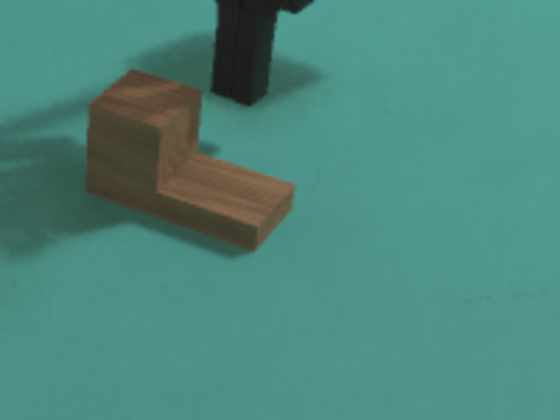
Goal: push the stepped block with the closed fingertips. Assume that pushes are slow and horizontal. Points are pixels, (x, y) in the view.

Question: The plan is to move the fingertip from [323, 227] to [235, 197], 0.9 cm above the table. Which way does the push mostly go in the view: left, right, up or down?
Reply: left

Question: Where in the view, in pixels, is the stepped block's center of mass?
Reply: [166, 158]

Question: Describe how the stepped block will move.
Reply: It slides along with almost no turn.
